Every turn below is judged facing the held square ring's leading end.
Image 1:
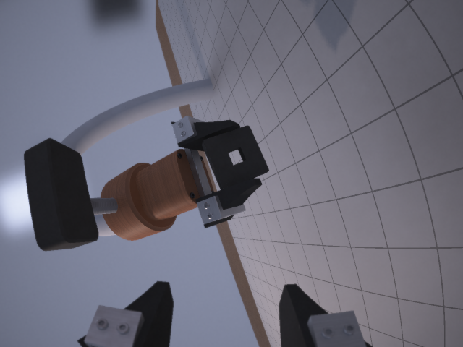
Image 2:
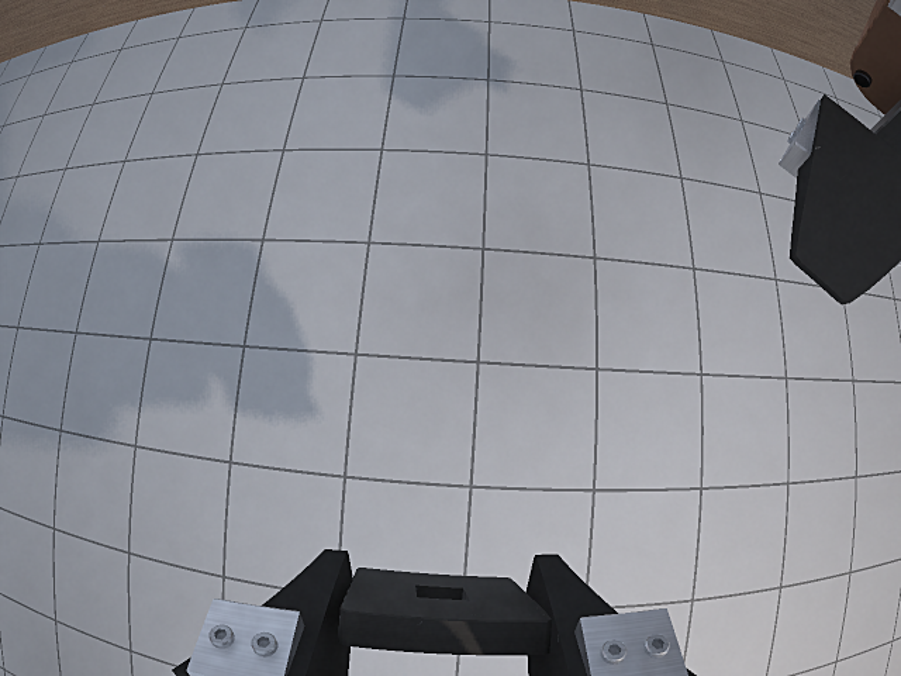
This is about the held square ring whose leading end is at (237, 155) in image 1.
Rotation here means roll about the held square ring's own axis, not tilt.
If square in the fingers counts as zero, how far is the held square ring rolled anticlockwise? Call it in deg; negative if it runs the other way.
5

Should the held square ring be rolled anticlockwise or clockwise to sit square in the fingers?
Clockwise
